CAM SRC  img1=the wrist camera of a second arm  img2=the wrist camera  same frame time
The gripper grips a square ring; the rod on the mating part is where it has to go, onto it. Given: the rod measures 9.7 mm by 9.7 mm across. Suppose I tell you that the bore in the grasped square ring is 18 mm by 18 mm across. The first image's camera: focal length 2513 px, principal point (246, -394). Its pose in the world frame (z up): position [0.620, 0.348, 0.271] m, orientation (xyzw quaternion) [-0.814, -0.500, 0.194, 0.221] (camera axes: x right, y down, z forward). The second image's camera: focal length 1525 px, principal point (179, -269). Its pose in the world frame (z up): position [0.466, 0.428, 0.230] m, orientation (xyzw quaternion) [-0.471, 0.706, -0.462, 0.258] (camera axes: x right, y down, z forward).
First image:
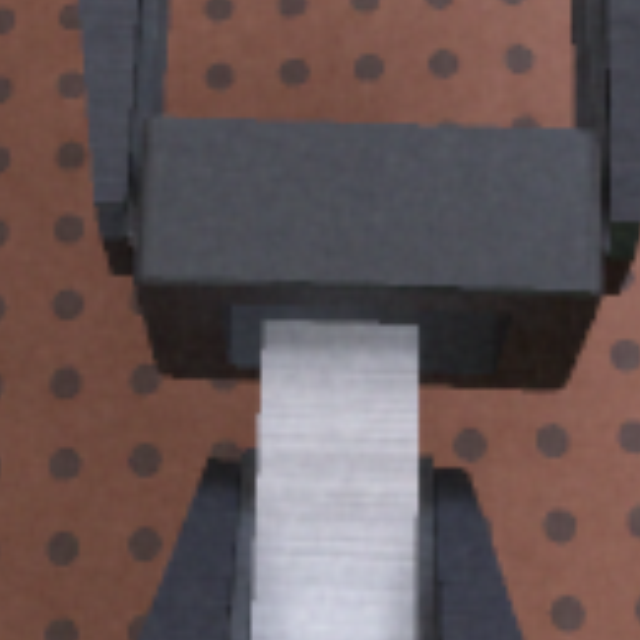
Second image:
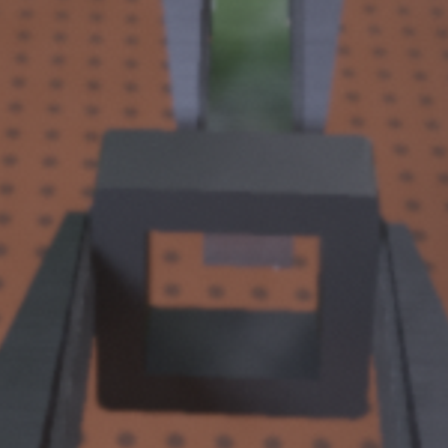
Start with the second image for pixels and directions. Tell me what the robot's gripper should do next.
It's lined up and straight, so slide it straight on.
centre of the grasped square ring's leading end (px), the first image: (363, 340)
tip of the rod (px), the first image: (340, 339)
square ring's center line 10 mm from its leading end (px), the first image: (366, 187)
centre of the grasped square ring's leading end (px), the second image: (234, 240)
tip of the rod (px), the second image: (248, 230)
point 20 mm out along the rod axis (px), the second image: (248, 368)
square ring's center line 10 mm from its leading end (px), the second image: (233, 306)
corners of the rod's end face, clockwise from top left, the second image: (203, 191), (295, 194), (292, 268), (203, 265)
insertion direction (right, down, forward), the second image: [0.05, -0.35, 0.93]
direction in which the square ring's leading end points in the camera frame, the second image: [0.04, -0.35, 0.93]
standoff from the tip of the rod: 0.2 mm
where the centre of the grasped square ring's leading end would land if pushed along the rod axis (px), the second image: (234, 239)
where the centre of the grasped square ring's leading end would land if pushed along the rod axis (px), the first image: (363, 344)
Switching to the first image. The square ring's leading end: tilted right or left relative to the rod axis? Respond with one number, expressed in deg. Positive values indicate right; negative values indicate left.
0
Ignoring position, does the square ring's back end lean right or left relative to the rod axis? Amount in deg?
0°
